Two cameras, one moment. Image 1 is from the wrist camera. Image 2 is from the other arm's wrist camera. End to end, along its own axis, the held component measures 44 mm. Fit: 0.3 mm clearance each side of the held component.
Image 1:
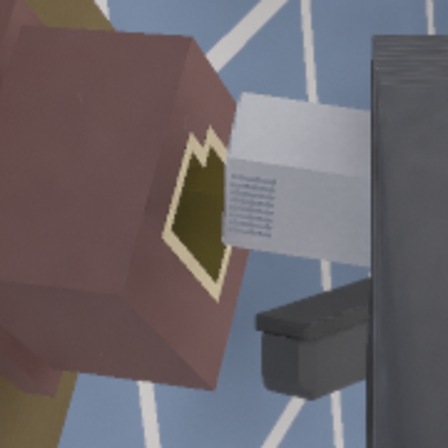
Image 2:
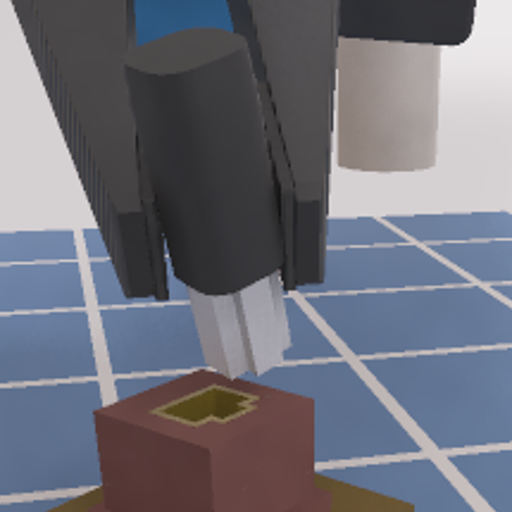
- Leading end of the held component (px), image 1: x=230, y=169
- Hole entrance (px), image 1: x=204, y=219
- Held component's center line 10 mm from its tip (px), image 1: x=354, y=187
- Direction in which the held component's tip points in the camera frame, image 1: [-0.99, -0.15, 0.05]
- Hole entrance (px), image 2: x=205, y=404
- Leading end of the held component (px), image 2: x=249, y=355
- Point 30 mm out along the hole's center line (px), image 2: x=192, y=192
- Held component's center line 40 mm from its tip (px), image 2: x=191, y=84
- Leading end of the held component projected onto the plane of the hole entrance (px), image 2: x=250, y=388
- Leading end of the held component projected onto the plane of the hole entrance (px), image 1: x=170, y=163

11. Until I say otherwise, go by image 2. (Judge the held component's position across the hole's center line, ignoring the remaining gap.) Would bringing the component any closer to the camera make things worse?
No

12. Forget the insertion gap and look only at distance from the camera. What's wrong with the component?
Too far from the camera.

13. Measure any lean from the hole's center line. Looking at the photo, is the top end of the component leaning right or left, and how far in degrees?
Left, 8.7°

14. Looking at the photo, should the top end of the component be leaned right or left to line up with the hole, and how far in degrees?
Right, 8.7°

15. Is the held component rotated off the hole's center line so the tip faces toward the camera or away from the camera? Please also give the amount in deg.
Away, 15.4 deg

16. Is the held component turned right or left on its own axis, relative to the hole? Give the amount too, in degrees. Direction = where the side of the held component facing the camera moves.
Left, 14.8 deg

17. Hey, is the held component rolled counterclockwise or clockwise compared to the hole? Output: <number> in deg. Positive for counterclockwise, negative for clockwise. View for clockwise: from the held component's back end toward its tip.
-14.8

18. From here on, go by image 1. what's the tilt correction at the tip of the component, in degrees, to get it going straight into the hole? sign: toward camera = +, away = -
-17.4°
